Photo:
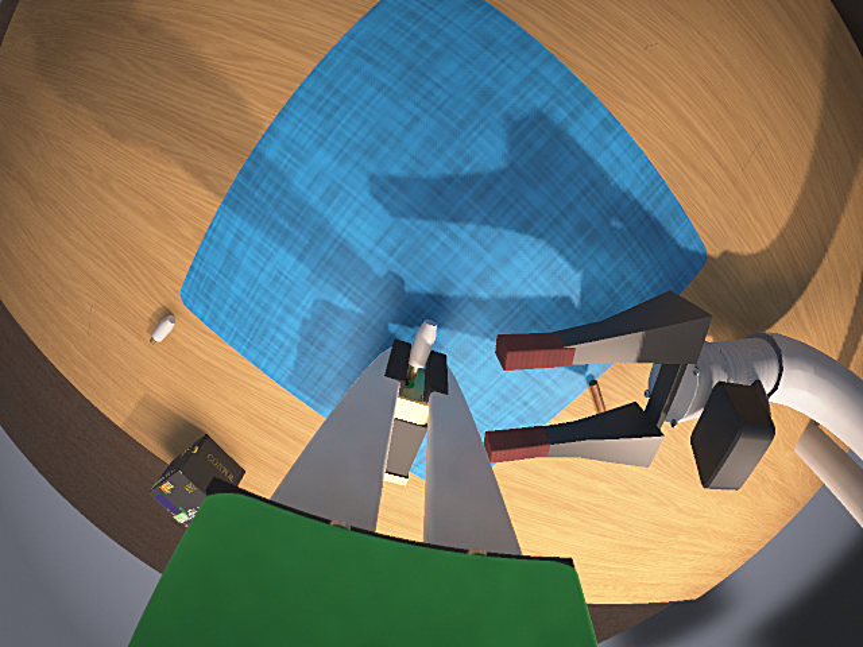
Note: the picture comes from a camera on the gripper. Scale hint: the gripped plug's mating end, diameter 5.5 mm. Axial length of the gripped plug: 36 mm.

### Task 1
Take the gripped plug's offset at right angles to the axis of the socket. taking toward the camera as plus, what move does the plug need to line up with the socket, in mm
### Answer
+5 mm
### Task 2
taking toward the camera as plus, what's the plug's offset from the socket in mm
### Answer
-5 mm
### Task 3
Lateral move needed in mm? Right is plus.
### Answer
-2 mm
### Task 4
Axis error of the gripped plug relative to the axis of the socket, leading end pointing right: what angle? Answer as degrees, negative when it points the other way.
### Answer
0
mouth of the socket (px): [404, 382]
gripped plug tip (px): [409, 378]
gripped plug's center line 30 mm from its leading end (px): [427, 332]
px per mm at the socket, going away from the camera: 1.0
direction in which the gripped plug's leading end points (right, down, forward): [-0.33, 0.87, 0.37]
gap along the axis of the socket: 0 mm
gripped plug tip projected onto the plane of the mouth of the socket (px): [409, 379]
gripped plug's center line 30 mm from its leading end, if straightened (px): [426, 332]
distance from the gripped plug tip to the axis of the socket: 6 mm
